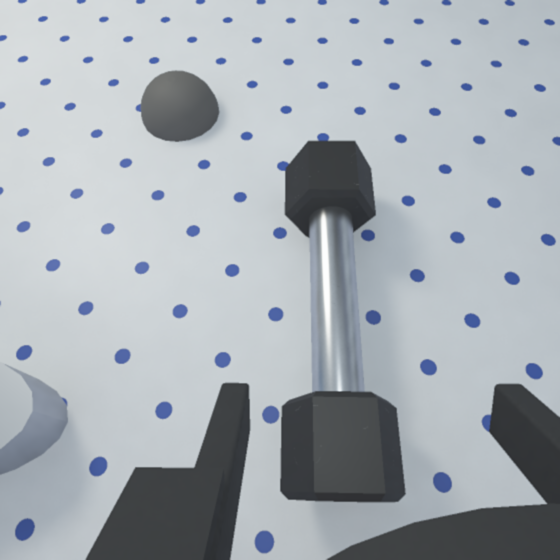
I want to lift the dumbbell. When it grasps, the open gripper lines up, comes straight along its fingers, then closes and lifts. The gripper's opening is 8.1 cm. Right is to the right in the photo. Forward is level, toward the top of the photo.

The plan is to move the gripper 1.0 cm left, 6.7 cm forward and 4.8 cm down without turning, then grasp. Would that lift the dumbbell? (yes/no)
yes

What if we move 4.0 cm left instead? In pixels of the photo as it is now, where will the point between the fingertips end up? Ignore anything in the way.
(252, 407)

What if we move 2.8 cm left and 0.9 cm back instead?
(287, 434)

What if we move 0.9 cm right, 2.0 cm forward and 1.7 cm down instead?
(381, 364)

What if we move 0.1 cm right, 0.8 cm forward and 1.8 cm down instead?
(360, 394)

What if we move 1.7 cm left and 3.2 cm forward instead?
(316, 320)

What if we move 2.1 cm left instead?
(307, 406)
